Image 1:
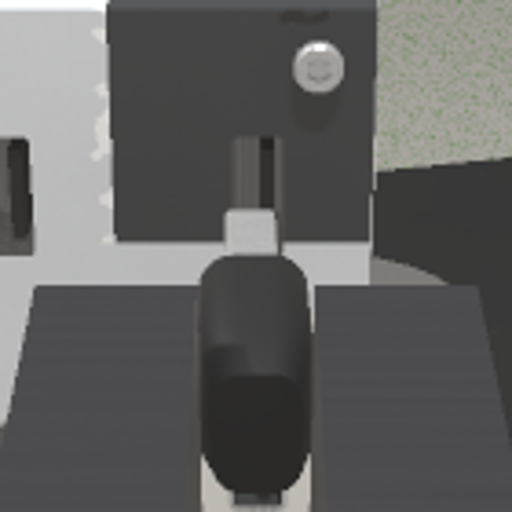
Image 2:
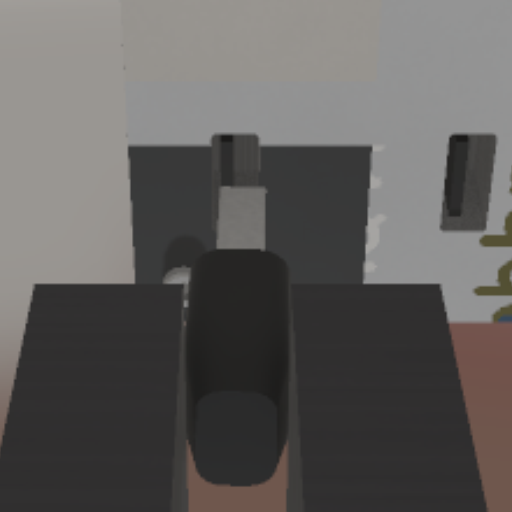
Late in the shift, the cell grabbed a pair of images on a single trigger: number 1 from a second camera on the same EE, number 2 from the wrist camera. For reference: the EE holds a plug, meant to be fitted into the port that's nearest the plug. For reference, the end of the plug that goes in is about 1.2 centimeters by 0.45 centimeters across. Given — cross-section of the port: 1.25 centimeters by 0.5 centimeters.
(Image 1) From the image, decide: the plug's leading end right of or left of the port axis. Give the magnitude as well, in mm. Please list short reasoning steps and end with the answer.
Leading end at [250, 269], port at [258, 197]
Gap along the axis ≈ 12.7 mm
Pushed straight in, it lands at [250, 219]
Its miss has a component of 7.7 px left
Scale that way ≈ 10.08 px/mm
Offset = 7.7 / 10.08 = 0.8 mm
=> Left, 0.8 mm
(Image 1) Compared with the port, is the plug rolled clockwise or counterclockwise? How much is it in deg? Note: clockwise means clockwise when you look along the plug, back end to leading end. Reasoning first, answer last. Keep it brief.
Across its leading end, its midline runs from [225, 269] to [274, 269]
Matched to the port, that would run from [225, 269] to [274, 269]
So it's rolled about 0°
=> 0 deg
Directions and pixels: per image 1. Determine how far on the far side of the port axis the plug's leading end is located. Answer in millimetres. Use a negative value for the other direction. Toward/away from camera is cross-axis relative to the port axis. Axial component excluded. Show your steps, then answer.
Image 1: leading end at [250, 269], port at [258, 197]
Image 2: leading end at [242, 236], port at [235, 184]
Let g be the gap along the axis, d the offset away from image 1's camera, and s the offset to the right in image 1
s ≈ -0.8 mm
In image 1 it looks 6.6 mm out along the axis: 0.36 g + 0.93 d + 0.01 s = 6.6
In image 2 it looks 5.2 mm out along the axis: 0.56 g - 0.83 d = 5.2
Solving: g = 12.6 mm, d = 2.2 mm
=> 2.2
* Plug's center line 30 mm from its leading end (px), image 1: [257, 431]
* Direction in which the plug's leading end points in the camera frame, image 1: [-0.02, -0.47, 0.88]
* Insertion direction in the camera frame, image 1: [0.00, -0.44, 0.90]
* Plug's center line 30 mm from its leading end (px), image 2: [236, 434]
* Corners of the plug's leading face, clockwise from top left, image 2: [219, 185], [265, 185], [264, 285], [220, 284]
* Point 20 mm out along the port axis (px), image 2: [235, 299]
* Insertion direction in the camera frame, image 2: [0.00, -0.64, 0.76]
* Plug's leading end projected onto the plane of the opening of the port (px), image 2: [242, 166]
